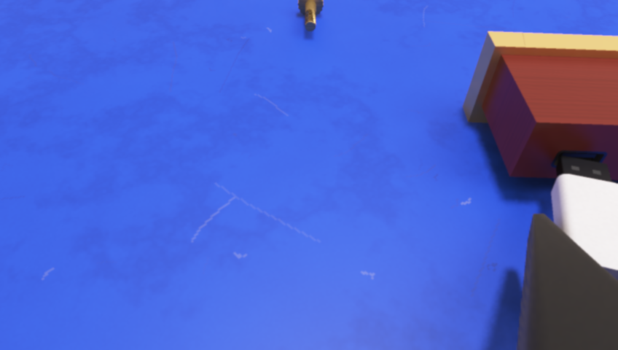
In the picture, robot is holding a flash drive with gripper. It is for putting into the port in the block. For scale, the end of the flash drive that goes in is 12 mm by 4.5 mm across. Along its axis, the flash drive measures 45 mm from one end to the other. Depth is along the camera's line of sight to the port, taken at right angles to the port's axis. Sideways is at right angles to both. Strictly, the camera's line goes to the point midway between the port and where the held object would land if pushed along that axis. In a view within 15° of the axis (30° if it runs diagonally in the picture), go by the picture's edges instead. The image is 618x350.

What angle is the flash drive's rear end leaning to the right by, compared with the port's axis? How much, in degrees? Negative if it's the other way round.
-9
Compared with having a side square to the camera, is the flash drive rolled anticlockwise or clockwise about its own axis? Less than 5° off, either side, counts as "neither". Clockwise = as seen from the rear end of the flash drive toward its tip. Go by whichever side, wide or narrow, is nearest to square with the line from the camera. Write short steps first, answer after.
Across its tip, its midline runs from (557, 161) to (604, 170)
Square to the camera, that would run from (557, 169) to (605, 161)
So it's rolled about 26° clockwise
Final answer: Clockwise
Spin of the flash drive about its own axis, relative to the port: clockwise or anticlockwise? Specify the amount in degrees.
Anticlockwise, 3°
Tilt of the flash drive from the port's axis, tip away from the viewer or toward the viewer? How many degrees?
Away, 19°
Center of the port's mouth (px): (578, 159)
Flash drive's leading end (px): (580, 165)
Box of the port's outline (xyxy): [553, 152, 604, 166]
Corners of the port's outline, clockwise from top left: (560, 152), (604, 153), (596, 166), (553, 165)
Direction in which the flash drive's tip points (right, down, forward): [0.34, -0.55, 0.76]
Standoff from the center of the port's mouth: 2.3 mm
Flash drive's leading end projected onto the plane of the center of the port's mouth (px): (577, 160)
